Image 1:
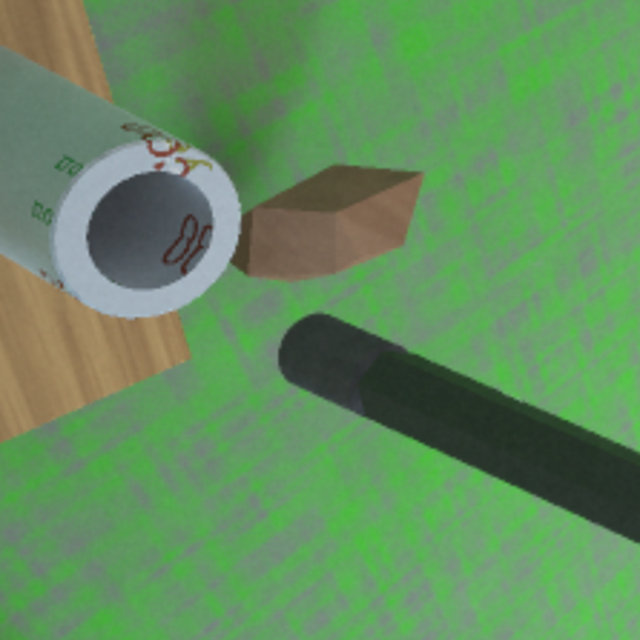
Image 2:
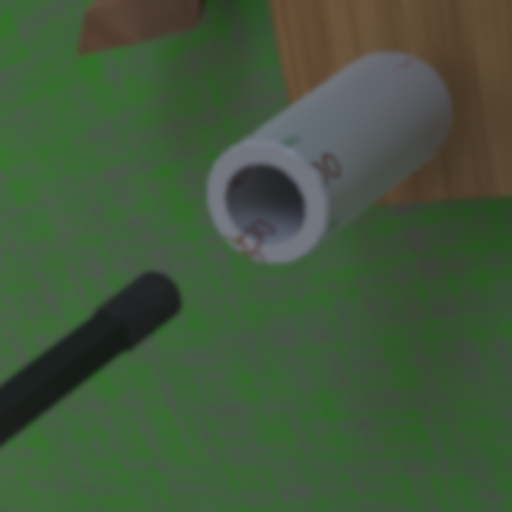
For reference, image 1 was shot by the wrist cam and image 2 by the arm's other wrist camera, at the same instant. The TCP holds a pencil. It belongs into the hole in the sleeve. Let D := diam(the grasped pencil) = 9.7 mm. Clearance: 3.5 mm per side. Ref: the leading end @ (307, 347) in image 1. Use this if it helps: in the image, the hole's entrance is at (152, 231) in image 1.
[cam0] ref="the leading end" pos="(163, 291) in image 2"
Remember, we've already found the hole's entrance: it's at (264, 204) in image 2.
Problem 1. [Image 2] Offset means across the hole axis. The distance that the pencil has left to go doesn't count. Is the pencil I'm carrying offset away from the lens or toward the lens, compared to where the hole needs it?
It's offset toward the lens.
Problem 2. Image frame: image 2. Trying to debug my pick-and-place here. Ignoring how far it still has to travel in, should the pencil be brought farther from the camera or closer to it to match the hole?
Farther
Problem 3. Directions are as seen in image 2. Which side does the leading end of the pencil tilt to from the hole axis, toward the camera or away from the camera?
toward
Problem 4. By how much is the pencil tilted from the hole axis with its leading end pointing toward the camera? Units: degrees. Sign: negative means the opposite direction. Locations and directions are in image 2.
4
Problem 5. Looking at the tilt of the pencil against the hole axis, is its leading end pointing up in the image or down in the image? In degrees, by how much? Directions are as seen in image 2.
up, 1°
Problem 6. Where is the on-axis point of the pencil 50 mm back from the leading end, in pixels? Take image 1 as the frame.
(629, 493)
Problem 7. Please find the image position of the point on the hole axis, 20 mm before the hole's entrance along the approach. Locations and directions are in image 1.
(255, 289)
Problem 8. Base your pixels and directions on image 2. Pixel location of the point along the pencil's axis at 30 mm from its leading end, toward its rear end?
(43, 383)
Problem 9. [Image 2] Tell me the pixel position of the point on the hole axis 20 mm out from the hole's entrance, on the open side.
(197, 254)
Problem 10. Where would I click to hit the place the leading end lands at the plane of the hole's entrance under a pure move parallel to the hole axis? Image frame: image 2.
(282, 202)
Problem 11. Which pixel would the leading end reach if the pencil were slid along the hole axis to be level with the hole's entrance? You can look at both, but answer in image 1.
(124, 243)
